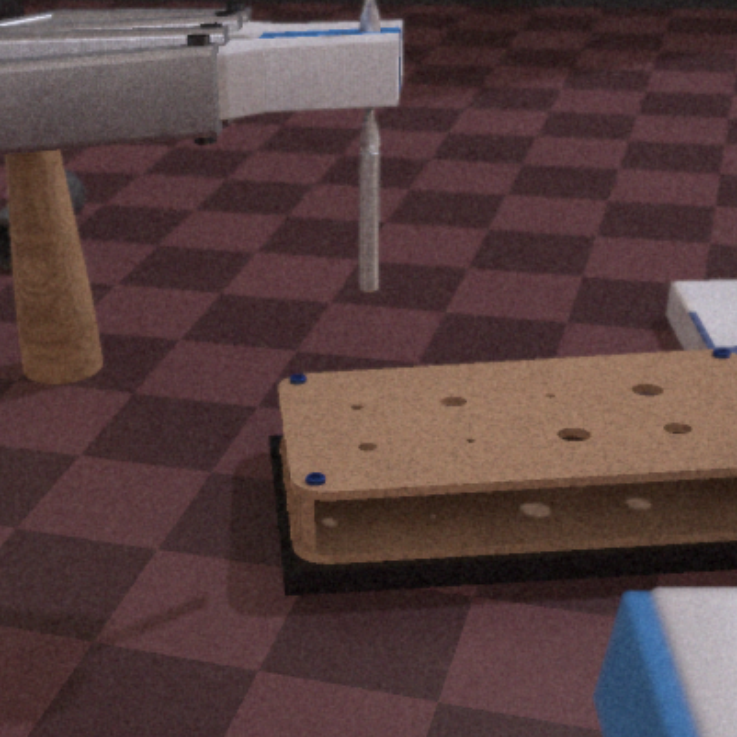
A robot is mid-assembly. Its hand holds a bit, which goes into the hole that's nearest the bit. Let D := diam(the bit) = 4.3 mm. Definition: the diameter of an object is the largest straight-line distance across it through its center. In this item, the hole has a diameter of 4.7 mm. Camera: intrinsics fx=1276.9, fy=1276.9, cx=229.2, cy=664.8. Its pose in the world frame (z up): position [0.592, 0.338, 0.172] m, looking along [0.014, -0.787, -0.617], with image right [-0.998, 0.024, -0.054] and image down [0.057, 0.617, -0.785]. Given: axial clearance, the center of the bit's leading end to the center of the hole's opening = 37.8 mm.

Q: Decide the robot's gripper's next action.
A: It's lined up and straight, so slide it straight in.

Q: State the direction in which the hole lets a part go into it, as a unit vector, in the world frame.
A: [0.00, 0.08, -1.00]

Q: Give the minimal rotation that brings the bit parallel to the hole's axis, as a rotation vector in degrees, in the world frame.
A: [0, 0, 0]

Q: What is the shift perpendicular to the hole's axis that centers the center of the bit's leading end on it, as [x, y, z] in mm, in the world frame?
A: [0.1, 0.0, 0.0]
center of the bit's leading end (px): [368, 289]
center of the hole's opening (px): [367, 446]
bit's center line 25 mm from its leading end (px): [369, 172]
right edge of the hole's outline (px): [377, 446]
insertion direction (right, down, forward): [0.06, 0.83, 0.55]
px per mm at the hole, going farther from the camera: 1.7
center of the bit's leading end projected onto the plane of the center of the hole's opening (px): [368, 446]
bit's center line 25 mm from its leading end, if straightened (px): [369, 172]
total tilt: 0.2 deg
